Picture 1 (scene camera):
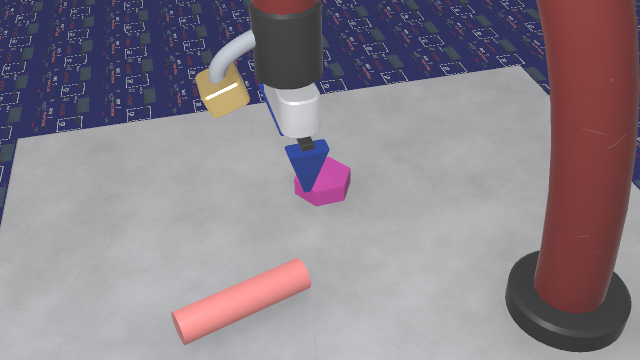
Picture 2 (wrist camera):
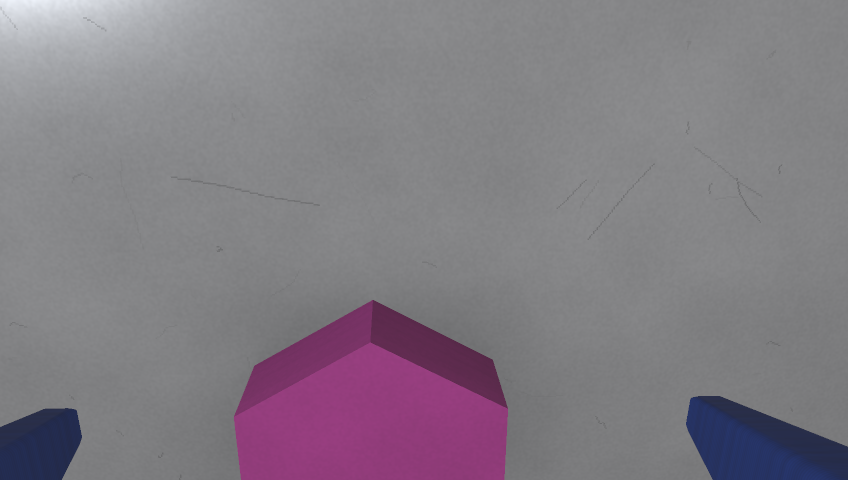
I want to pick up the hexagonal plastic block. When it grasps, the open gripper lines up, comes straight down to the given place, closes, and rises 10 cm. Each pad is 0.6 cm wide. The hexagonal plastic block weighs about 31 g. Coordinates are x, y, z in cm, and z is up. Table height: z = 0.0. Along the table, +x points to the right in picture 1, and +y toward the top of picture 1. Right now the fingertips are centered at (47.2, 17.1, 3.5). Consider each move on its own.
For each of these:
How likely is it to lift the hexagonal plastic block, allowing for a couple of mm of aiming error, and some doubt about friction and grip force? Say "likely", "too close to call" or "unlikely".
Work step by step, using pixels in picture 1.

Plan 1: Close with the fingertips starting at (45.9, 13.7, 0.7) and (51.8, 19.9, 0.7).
Open fingertips: (280, 209) and (343, 166)
Their height above the table: 0.7 cm
Way in: clear.
The fingers overlap it by 1.1 cm from their tips.
Width at the pads: 4.7 cm
Once gripped, the pads press on it head-on.
Weight: about 31 g
Center of mass: (322, 180), 0.2 cm horizontally from the middle of where it's gripped
The pads can hold that.
Answer: likely

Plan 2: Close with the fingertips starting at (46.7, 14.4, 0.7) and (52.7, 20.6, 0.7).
Open fingertips: (290, 204) and (352, 161)
Their height above the table: 0.7 cm
Way in: clear.
The fingers overlap it by 1.0 cm from their tips.
Width at the pads: 4.7 cm
Once gripped, the pads press on it head-on.
Weight: about 31 g
Center of mass: (322, 180), 0.0 cm horizontally from the middle of where it's gripped
The pads can hold that.
Answer: likely

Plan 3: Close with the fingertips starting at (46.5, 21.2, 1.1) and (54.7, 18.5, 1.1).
Open fingertips: (289, 156) and (374, 171)
Their height above the table: 1.1 cm
Way in: clear.
The fingers overlap it by 0.7 cm from their tips.
They only catch its edge, so the first finger pushes it aside.
Answer: unlikely
